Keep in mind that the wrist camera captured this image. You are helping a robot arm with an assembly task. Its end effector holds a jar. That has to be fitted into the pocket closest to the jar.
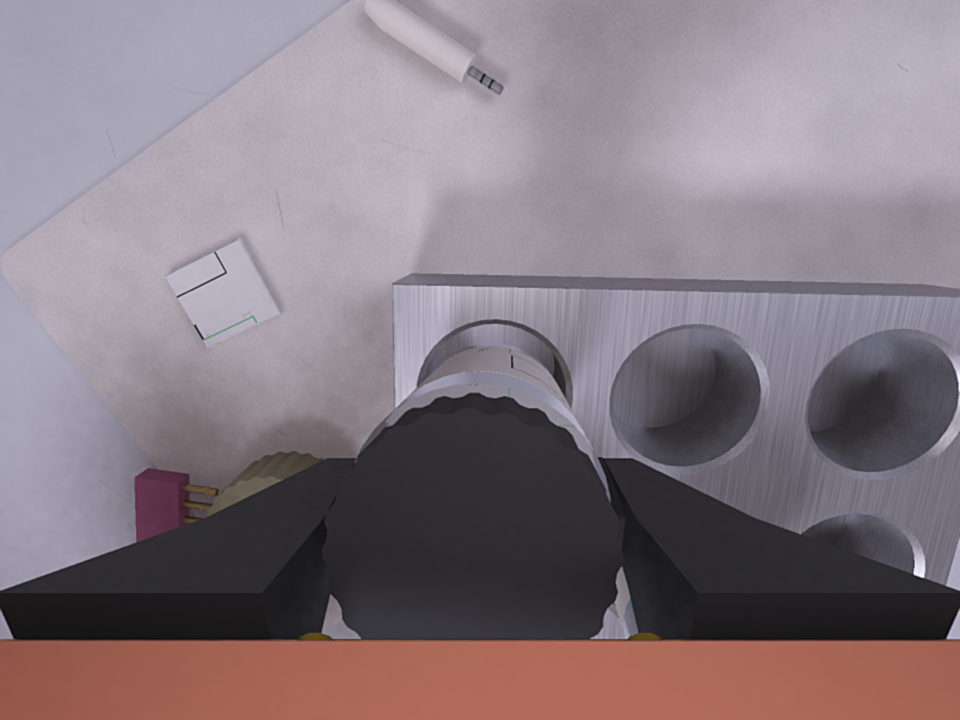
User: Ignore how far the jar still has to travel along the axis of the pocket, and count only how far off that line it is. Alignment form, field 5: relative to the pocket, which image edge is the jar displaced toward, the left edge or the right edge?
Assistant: Left edge
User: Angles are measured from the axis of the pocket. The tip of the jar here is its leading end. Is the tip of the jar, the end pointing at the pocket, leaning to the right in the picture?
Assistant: Yes
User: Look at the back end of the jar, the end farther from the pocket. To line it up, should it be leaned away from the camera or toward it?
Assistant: Away
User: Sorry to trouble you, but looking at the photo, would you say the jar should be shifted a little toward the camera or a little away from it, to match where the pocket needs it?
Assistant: toward
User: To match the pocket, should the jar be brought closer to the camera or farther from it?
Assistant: Closer
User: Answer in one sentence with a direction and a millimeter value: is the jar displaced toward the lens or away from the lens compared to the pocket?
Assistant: It is displaced 0.9 mm away from the lens.
